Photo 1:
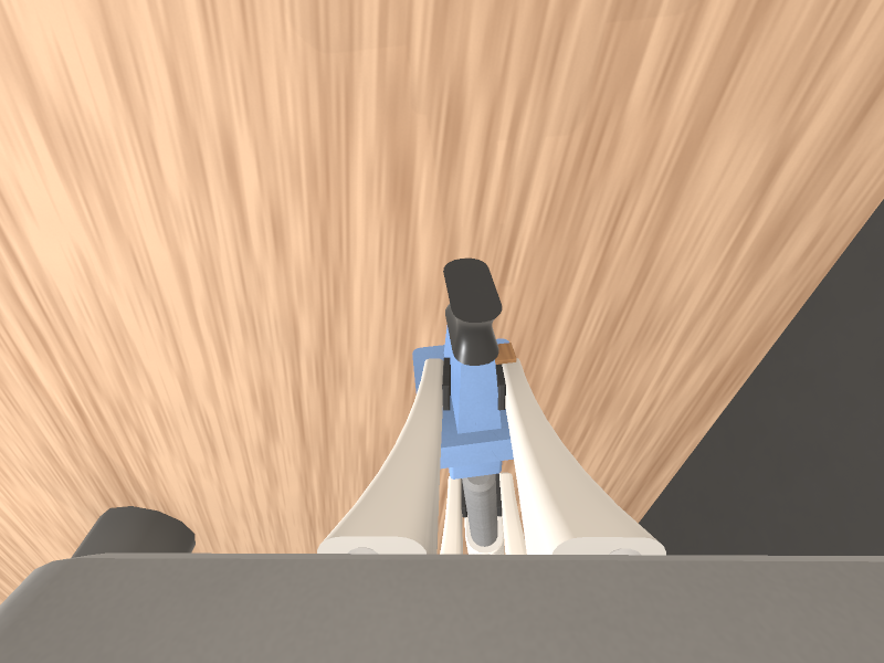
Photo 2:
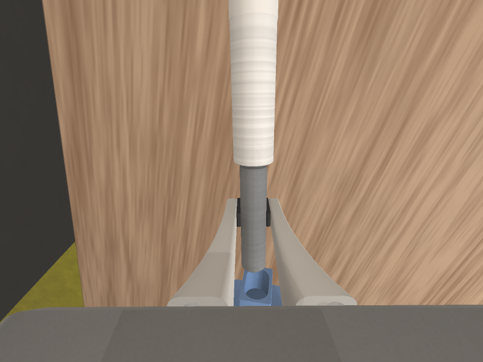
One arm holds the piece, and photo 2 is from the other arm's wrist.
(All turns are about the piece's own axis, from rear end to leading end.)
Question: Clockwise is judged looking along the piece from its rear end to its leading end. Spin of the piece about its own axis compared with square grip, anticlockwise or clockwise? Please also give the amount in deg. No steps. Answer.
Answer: 8° anticlockwise
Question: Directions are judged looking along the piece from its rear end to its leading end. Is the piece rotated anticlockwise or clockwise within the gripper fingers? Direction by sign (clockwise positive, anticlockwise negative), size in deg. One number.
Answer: -8
